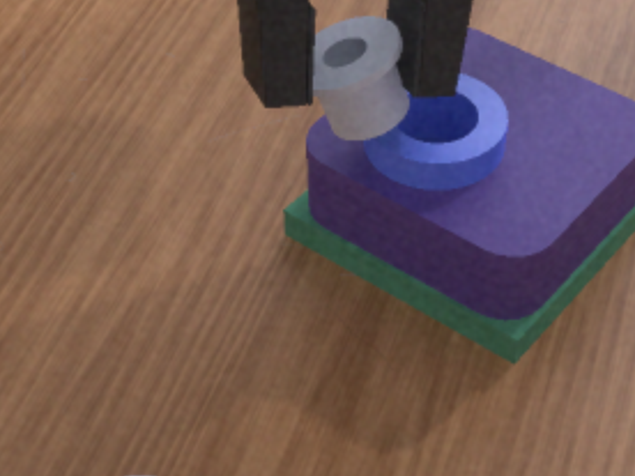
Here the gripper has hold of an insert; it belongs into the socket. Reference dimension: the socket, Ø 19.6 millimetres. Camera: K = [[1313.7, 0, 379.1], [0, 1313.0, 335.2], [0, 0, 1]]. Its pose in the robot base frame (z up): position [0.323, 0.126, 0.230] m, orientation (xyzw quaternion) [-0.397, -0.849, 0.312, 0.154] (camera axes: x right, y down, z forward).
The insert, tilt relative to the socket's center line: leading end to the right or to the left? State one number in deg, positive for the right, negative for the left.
19
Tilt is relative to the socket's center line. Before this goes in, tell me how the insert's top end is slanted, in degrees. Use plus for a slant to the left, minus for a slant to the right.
+19°
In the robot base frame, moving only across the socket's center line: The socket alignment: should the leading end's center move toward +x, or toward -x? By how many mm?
12.2 mm -x
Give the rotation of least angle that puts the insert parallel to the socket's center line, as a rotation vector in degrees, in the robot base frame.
[-17, -10, 0]
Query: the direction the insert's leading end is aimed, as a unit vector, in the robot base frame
[-0.18, 0.29, -0.94]
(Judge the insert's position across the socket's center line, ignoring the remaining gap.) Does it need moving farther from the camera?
Yes.
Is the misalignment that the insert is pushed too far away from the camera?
No
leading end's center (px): [370, 113]
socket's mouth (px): [435, 115]
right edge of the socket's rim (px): [478, 116]
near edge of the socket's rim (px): [435, 143]
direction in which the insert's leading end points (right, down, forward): [0.32, 0.65, 0.69]
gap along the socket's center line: 3.2 mm
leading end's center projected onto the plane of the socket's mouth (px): [370, 124]
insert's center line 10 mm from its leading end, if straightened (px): [370, 77]
